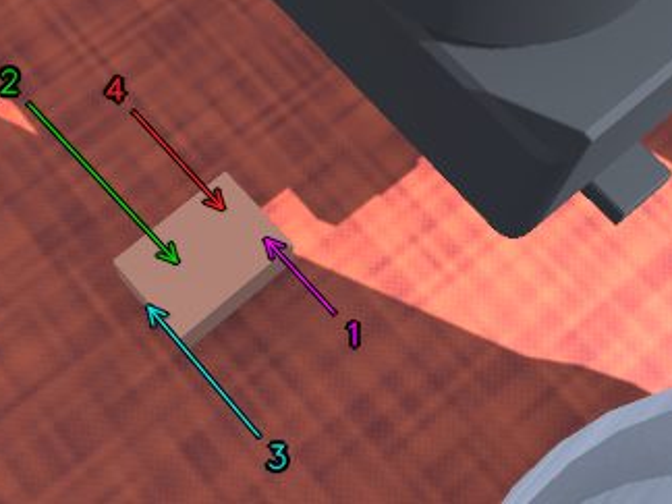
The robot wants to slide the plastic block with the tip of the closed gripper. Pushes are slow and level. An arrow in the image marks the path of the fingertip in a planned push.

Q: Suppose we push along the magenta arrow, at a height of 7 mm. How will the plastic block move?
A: It slides, and turns counterclockwise by about 35° (seen from above).
